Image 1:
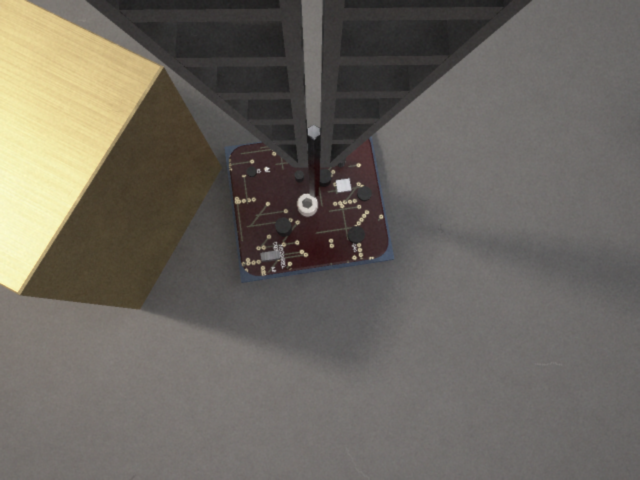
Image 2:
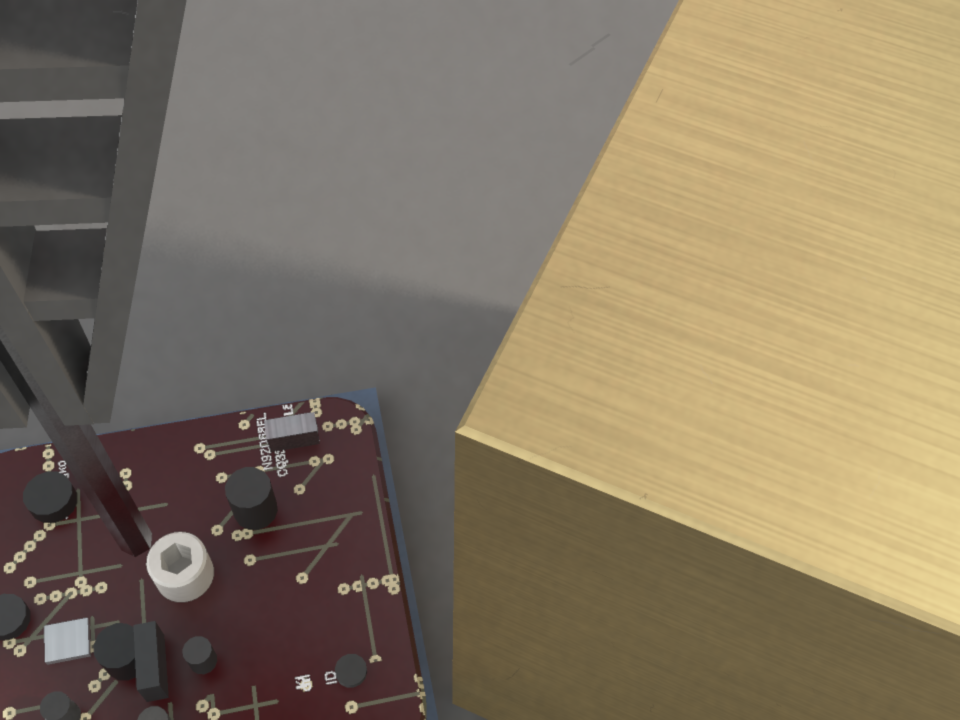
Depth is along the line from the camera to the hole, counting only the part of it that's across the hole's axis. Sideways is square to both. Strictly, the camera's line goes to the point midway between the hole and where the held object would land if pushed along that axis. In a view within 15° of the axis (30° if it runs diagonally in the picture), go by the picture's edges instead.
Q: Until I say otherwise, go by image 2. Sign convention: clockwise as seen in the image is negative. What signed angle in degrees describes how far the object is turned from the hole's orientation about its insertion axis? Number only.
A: -8

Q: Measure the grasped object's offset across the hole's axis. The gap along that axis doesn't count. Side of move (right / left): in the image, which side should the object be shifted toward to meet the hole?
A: Right
